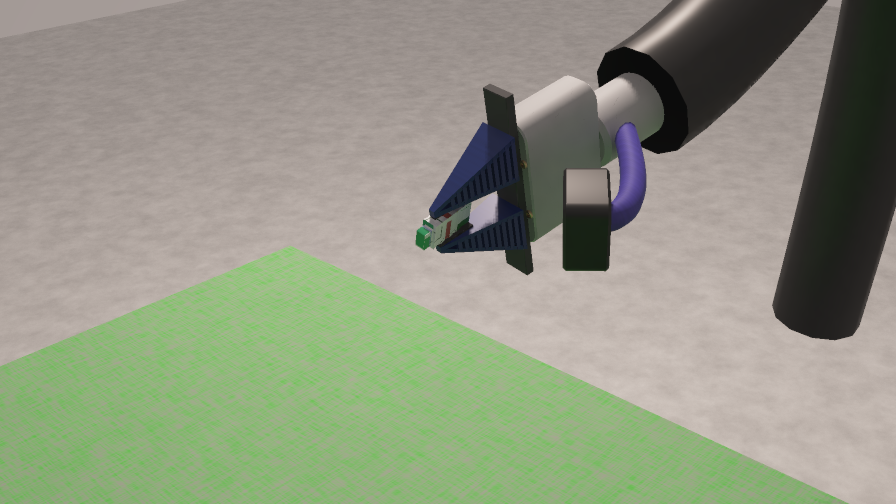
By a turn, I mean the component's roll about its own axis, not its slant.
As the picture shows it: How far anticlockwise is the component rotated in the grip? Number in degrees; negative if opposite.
-13.5
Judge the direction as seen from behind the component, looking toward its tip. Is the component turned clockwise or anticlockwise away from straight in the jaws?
Anticlockwise
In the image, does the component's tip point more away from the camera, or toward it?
Toward
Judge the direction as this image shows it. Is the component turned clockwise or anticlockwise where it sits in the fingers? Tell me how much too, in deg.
13.5 degrees clockwise
